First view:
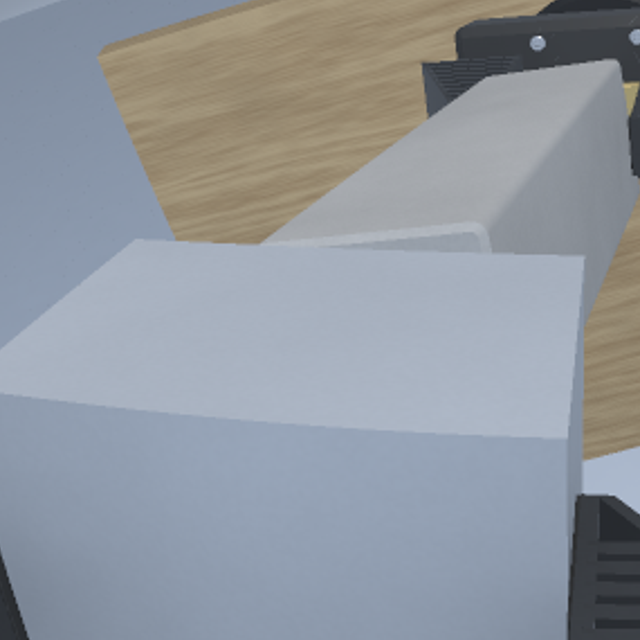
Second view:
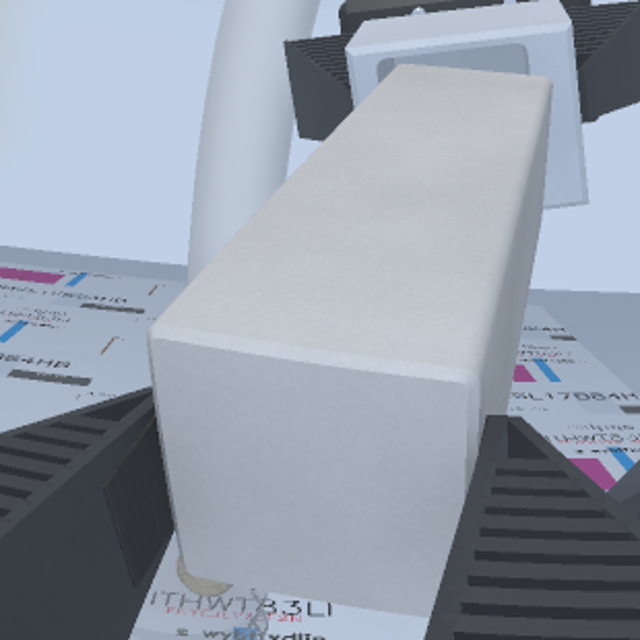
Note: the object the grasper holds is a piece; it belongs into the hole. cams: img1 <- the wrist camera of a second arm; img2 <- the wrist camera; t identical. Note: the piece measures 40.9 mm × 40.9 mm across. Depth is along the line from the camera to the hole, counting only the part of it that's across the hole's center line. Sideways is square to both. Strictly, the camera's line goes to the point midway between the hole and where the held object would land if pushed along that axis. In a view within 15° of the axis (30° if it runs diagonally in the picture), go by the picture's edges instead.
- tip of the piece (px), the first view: [388, 355]
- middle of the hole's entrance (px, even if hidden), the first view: [380, 407]
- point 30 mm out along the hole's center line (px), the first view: [417, 322]
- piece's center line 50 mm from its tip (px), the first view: [472, 249]
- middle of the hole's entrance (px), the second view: [459, 124]
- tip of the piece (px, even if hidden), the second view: [469, 145]
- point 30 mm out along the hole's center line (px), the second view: [458, 156]
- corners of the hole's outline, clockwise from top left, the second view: [375, 59], [526, 42], [542, 186], [396, 203]
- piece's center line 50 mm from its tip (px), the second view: [436, 215]
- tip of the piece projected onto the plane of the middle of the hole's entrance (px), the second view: [469, 126]
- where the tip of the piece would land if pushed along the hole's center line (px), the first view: [362, 411]
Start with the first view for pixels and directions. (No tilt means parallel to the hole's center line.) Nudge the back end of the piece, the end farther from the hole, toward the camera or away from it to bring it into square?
Away from it
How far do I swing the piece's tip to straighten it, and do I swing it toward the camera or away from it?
4°, toward the camera
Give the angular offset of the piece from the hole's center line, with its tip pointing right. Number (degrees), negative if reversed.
-7
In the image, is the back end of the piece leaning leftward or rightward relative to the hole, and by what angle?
Rightward, 7°
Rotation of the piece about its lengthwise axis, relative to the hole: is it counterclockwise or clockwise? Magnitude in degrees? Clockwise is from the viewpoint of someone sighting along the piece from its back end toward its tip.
clockwise, 10°
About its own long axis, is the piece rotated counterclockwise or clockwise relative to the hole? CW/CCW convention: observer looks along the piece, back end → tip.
clockwise
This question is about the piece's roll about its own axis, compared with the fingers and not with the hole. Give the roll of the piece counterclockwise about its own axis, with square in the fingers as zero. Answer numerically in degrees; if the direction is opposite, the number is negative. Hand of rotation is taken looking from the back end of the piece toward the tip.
-4
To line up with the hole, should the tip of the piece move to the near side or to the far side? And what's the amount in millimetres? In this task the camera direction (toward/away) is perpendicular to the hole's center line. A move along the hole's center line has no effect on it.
near side, 1.9 mm
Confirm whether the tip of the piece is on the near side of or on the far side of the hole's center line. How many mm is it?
far side, 1.9 mm
